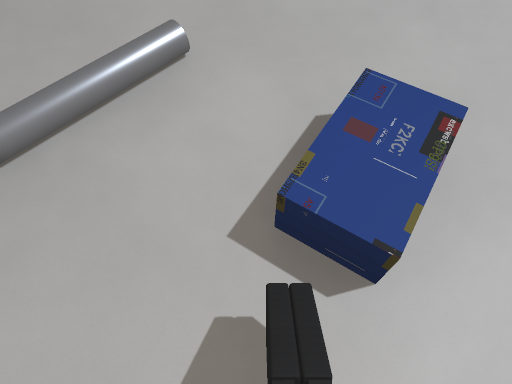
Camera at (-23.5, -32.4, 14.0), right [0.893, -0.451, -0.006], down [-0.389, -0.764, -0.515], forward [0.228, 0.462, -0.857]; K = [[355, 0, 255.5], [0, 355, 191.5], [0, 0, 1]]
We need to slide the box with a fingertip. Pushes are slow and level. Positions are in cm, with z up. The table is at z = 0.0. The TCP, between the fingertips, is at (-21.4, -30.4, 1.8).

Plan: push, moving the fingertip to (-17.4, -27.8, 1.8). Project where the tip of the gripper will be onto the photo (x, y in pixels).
(343, 202)

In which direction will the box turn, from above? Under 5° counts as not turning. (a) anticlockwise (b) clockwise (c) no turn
c
